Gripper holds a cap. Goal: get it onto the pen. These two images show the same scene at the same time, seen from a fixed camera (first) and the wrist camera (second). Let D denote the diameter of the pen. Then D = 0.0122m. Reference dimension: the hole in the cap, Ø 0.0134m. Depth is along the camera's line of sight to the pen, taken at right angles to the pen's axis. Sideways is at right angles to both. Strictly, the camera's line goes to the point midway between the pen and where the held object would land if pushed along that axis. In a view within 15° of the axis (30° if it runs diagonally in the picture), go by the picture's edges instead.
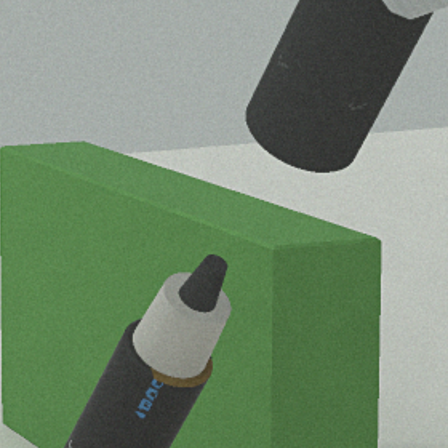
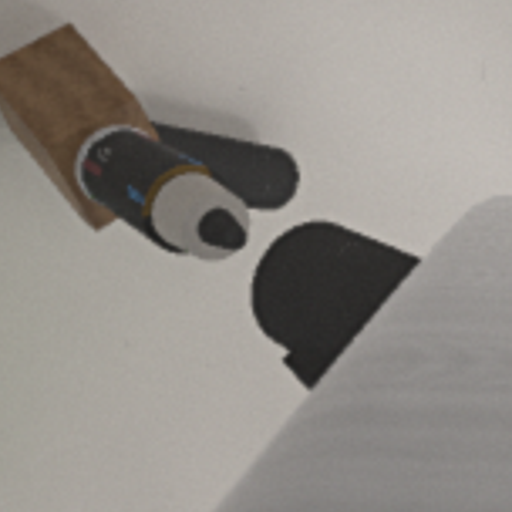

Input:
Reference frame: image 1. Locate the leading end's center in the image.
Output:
(300, 133)
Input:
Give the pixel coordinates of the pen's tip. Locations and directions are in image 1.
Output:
(216, 262)
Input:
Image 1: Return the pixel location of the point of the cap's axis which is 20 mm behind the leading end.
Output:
(355, 26)
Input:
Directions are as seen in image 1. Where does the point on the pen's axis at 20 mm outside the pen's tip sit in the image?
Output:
(269, 164)
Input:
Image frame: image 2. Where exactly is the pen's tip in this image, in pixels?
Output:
(236, 238)
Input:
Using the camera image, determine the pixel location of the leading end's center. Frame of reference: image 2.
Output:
(310, 284)
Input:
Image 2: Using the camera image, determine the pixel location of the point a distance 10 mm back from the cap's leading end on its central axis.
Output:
(350, 304)
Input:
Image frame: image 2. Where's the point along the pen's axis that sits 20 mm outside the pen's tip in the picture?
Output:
(294, 275)
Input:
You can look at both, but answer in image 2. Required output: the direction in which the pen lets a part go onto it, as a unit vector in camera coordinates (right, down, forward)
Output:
[-0.60, -0.18, 0.78]
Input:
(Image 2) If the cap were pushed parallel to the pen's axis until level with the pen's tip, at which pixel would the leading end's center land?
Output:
(227, 233)
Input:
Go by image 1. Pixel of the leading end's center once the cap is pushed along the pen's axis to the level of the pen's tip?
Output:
(225, 269)
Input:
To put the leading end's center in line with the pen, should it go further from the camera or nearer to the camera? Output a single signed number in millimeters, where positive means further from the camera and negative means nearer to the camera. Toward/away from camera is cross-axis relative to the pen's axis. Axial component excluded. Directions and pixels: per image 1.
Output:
0
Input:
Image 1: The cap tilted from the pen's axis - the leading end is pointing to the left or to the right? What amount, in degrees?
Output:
Right, 1°
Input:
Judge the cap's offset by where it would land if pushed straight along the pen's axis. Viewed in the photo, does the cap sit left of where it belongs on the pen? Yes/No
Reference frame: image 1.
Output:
No
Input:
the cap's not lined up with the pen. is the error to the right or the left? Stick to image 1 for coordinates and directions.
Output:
to the right
